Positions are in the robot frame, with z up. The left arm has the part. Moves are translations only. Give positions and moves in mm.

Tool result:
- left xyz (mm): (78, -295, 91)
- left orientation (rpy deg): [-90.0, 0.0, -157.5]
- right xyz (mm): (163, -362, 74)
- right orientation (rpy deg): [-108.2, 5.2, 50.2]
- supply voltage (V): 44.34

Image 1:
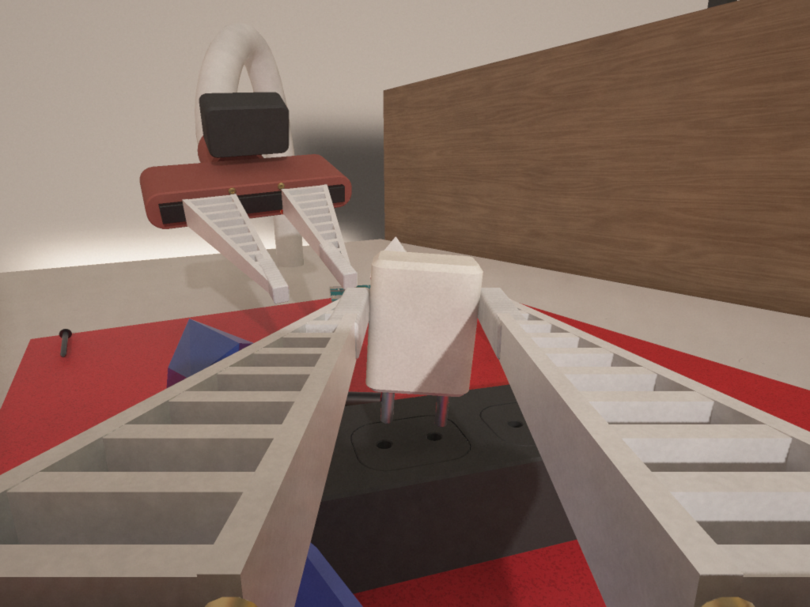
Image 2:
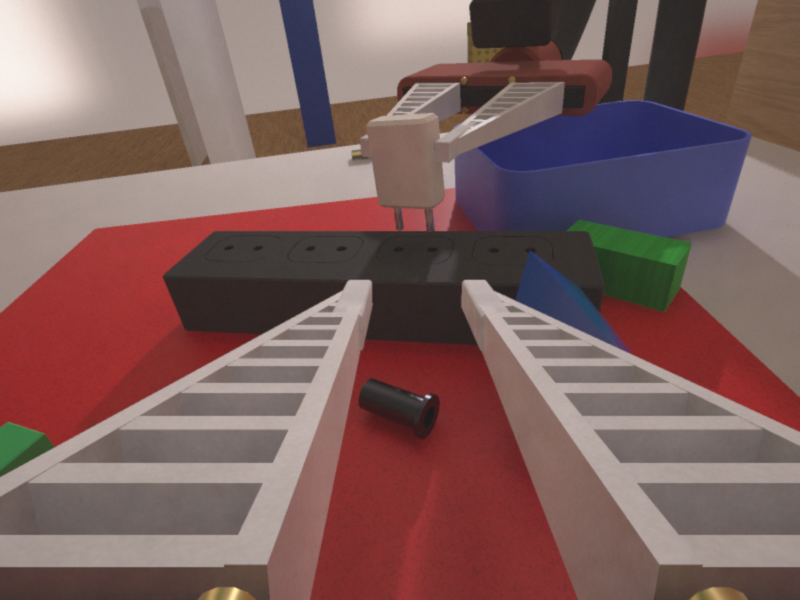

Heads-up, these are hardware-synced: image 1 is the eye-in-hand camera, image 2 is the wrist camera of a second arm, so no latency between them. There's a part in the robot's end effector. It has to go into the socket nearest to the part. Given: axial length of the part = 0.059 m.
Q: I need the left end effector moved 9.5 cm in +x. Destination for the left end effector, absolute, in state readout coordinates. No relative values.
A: (173, -295, 91)

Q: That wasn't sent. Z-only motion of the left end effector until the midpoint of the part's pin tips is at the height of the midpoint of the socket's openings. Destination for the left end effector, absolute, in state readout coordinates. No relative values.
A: (78, -295, 82)
